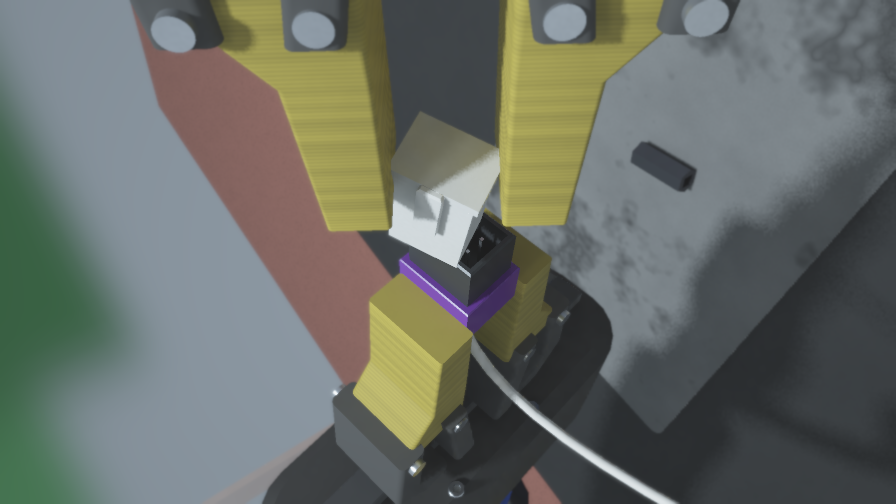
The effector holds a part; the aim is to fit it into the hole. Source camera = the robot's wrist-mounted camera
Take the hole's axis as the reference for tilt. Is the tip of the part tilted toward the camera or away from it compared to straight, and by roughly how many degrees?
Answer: Away from the camera, 13.2°

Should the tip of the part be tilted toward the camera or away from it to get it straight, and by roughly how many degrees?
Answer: Toward the camera, 13.2°

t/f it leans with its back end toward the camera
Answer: true

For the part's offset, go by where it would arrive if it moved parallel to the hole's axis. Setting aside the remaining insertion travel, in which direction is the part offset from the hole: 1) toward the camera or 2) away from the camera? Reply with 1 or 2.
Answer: 1

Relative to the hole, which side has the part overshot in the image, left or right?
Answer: Left

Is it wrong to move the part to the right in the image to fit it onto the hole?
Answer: No

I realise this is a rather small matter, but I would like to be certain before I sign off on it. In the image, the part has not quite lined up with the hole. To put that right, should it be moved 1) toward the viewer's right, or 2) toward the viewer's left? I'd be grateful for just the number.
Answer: 1

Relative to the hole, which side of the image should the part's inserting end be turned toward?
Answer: Right

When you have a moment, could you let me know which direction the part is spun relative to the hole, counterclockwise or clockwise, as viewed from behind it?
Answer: Counterclockwise

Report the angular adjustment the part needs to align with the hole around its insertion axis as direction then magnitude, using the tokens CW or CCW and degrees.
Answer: CW 18.3

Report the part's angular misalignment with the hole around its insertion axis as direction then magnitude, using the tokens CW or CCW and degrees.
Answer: CCW 18.3

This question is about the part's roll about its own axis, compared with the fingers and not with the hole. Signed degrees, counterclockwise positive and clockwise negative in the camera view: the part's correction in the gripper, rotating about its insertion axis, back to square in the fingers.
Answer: 27.2°
